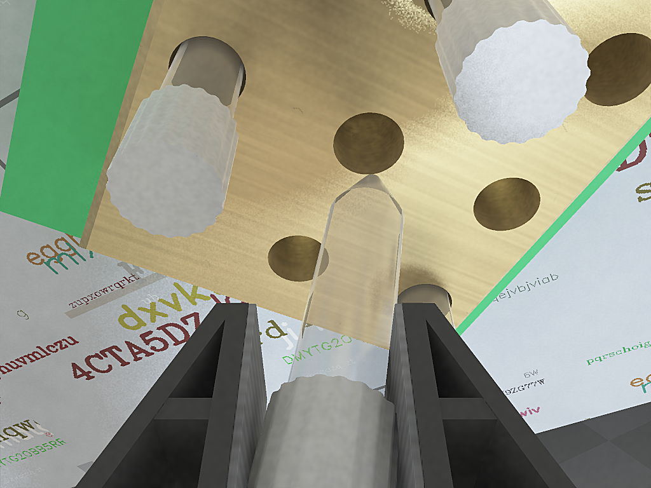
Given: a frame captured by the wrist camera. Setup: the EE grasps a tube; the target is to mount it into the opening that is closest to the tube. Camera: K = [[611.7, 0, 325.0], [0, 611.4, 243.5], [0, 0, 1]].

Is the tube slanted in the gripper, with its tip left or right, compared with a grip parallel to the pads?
right
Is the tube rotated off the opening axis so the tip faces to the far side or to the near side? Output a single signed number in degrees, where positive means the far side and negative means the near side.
1
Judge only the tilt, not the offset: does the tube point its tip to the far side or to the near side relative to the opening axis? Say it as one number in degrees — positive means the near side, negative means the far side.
-1
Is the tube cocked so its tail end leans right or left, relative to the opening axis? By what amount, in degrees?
8° left
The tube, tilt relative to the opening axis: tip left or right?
right
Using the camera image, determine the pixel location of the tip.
(372, 181)
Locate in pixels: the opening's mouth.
(368, 144)
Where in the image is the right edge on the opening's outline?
(404, 140)
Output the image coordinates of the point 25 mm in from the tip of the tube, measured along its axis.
(354, 287)
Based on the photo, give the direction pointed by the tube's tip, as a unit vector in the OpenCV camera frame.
[0.15, -0.63, 0.76]
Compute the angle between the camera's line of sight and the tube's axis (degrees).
34
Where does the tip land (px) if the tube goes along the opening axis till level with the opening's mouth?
(368, 146)
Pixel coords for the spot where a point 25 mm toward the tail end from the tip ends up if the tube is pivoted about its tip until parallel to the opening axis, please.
(383, 289)
